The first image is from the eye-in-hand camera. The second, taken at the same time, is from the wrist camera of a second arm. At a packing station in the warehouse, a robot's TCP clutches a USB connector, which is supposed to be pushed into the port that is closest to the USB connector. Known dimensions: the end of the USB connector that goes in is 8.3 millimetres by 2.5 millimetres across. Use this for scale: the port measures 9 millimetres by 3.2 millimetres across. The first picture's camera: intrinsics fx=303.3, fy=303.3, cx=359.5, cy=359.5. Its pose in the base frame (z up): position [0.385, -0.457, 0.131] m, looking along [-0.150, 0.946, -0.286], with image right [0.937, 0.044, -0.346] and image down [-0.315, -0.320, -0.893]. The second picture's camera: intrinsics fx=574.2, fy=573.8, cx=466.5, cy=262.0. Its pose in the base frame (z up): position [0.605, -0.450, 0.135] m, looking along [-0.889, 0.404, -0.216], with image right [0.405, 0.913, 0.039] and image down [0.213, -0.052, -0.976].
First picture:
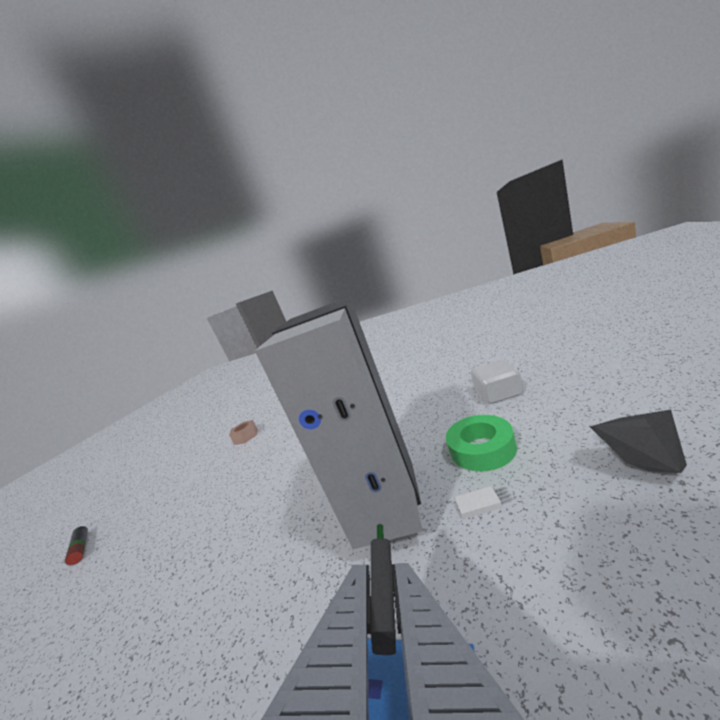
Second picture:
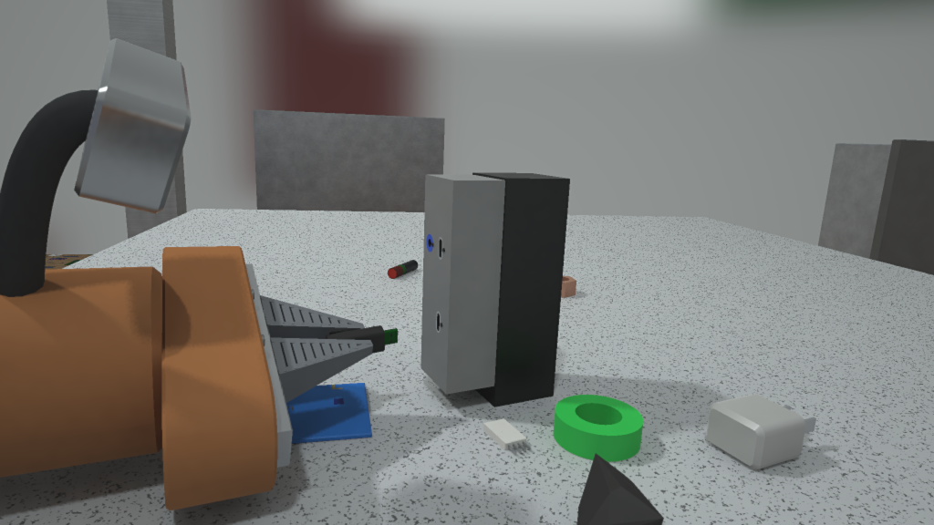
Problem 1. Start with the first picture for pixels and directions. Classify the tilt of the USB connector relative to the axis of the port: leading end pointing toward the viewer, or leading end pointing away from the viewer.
toward
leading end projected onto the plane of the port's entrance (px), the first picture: (377, 489)
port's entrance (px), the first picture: (373, 482)
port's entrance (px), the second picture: (438, 322)

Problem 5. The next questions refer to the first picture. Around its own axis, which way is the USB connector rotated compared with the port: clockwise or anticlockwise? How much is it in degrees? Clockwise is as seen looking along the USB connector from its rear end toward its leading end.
17° clockwise

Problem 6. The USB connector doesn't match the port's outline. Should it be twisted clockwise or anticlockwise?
anticlockwise
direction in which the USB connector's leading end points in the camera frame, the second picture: [0.92, -0.13, 0.37]

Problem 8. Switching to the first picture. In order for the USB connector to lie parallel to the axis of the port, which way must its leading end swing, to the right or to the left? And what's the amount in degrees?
1° left
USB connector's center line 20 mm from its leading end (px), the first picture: (382, 591)
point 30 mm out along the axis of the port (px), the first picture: (375, 544)

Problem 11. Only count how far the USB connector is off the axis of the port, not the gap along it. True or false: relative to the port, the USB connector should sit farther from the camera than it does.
False

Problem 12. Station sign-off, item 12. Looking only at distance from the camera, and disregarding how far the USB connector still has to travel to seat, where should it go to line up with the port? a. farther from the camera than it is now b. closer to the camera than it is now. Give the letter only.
b
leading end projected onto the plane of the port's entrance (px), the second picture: (438, 330)
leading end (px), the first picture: (380, 531)
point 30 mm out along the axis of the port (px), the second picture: (379, 328)
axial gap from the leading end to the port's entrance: 21.4 mm
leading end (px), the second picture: (397, 335)

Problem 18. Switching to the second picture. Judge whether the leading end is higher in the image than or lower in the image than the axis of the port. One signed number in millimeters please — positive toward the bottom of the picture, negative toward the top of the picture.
4.2

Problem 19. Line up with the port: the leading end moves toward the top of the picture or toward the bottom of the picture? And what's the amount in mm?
4.2 mm up

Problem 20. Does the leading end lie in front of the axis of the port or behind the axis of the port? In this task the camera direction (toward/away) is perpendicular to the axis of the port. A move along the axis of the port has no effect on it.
behind

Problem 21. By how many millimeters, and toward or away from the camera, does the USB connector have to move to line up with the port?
0.8 mm toward the camera.
